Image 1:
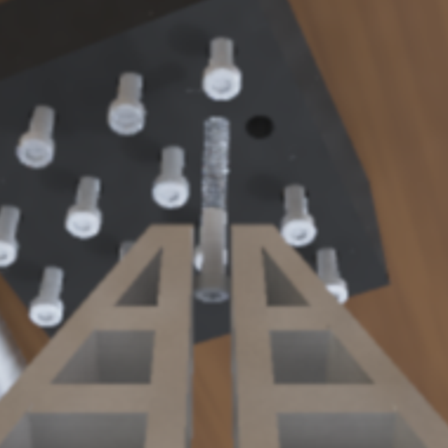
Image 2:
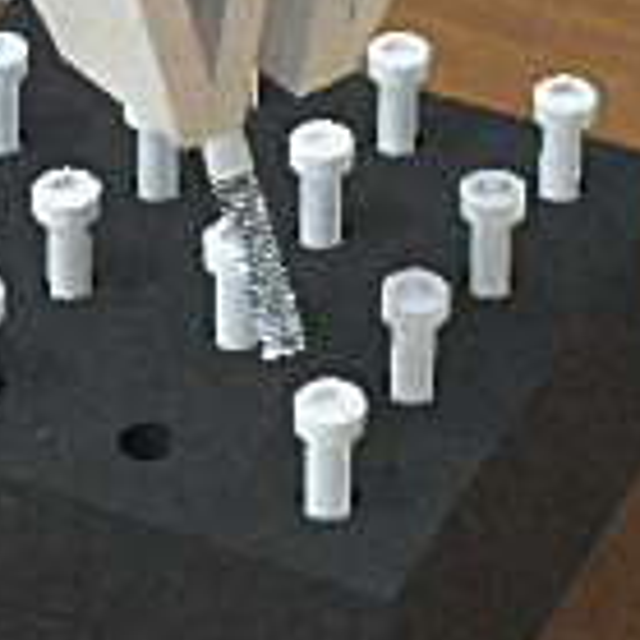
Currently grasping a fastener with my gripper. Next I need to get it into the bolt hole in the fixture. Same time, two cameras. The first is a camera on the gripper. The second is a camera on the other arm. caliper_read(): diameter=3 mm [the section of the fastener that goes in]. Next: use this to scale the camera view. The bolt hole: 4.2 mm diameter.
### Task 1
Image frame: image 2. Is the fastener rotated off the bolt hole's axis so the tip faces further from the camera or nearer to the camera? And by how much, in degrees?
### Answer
23 deg nearer
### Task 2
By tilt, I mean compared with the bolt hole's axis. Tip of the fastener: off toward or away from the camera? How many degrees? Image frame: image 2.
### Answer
Toward, 23°
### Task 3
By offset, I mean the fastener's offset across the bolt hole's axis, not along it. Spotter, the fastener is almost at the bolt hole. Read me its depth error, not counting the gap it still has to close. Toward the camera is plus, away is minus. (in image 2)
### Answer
+2 mm
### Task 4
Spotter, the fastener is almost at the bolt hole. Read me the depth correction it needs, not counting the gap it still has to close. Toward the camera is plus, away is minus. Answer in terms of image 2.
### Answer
-2 mm
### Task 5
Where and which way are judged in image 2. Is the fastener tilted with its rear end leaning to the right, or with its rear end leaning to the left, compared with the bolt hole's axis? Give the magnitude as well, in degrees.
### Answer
16 deg left
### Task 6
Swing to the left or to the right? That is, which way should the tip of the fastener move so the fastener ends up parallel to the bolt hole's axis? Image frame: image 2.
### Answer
Left
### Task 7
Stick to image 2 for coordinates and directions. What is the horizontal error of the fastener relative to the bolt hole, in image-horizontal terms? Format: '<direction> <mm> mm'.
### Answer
right 9 mm
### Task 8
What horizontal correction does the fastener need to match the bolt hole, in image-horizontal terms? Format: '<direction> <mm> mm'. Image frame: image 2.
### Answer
left 9 mm
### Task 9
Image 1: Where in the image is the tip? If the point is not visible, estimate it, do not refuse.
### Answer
(216, 122)
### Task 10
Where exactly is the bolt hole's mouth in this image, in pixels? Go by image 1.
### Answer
(259, 127)
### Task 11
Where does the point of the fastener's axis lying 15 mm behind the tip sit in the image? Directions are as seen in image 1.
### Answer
(213, 231)
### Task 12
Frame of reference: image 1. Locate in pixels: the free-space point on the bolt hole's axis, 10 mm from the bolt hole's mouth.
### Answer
(262, 170)
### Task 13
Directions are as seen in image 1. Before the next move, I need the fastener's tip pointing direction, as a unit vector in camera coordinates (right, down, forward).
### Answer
[0.03, -0.89, 0.46]
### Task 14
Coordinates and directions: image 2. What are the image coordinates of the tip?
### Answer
(285, 349)
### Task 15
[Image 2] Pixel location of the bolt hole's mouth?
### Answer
(147, 441)
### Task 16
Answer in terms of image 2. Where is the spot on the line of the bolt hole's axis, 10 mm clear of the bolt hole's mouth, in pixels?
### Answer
(145, 324)
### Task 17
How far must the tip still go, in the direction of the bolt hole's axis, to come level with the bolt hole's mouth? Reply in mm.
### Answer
9 mm
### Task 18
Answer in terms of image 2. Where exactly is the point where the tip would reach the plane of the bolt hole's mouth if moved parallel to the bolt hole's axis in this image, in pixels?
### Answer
(284, 456)
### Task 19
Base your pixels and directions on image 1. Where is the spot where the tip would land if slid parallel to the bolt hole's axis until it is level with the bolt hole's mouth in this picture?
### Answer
(216, 84)
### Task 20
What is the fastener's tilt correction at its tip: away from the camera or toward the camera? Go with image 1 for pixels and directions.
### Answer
The tip needs 28° away from the camera.
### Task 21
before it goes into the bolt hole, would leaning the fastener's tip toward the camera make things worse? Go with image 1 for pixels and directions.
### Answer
yes
